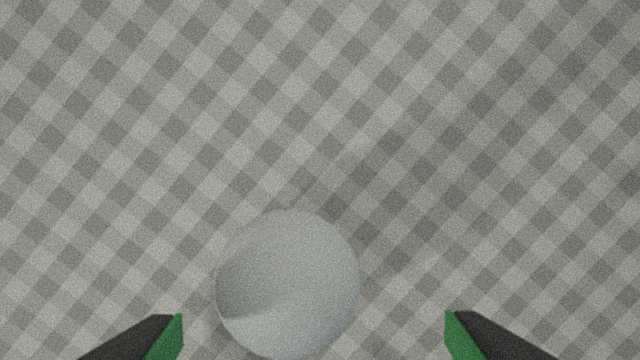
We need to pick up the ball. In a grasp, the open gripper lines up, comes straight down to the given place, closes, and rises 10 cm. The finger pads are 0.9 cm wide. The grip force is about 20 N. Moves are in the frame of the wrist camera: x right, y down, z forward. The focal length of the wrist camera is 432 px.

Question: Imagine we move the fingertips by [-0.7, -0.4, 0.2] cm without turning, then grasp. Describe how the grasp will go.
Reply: It slips out of the fingers as they lift.

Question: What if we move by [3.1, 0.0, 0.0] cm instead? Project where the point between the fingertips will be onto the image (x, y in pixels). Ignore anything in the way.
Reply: [443, 327]

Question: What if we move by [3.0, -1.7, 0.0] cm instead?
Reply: [440, 256]
